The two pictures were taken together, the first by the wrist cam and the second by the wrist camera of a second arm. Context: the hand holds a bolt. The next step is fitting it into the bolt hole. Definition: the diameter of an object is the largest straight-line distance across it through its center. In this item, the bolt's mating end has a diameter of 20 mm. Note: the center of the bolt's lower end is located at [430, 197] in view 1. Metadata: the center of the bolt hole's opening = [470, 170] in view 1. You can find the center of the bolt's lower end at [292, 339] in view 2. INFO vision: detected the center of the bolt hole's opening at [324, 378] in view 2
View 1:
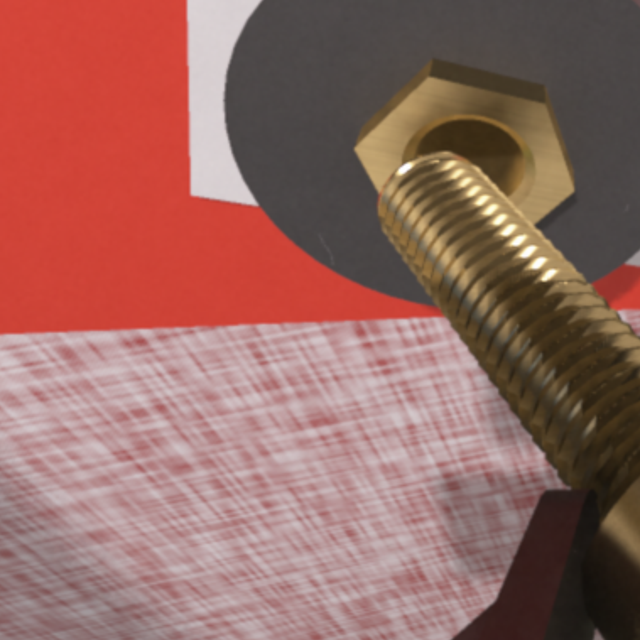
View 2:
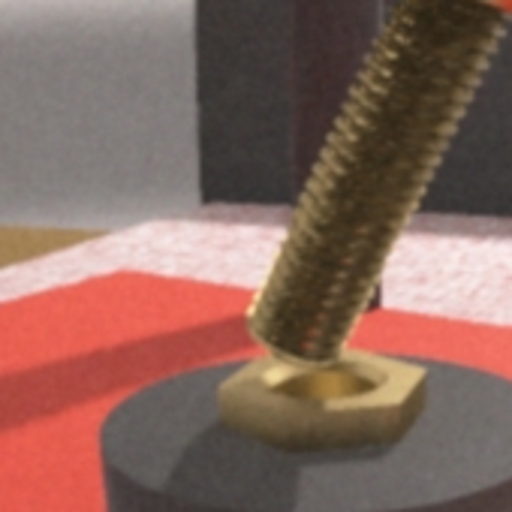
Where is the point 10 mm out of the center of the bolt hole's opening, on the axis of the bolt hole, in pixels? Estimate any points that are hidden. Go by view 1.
[466, 201]
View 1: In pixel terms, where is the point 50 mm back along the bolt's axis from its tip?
[573, 368]
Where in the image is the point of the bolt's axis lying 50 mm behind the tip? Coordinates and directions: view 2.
[401, 112]
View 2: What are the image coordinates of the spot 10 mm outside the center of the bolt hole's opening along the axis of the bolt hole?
[323, 328]
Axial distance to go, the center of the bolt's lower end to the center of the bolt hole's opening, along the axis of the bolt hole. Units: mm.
7.2 mm
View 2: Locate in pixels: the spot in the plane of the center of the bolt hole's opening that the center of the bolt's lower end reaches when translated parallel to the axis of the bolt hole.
[293, 374]
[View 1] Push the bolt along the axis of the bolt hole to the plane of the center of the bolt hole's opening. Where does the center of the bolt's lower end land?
[435, 175]
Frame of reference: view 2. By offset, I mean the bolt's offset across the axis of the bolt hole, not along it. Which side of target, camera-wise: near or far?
Far.
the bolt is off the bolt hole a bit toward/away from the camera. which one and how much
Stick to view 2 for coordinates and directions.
away, 2.9 mm
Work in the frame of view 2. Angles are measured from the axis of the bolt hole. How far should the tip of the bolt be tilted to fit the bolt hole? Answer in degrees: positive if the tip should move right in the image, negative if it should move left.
+24°
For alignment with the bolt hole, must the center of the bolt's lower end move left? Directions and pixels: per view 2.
No
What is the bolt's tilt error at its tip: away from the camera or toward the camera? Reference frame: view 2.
The tip is off by 16° away from the camera.
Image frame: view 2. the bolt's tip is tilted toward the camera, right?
no
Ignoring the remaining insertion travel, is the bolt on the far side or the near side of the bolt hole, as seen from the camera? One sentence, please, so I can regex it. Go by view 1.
It is on the far side.
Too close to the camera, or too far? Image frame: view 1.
Too far.
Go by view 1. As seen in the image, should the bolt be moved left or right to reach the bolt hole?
Right
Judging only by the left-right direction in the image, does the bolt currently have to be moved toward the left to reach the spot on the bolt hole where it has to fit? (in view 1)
No
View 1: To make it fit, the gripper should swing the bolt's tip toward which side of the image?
Right
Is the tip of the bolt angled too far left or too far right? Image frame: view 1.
Too far left
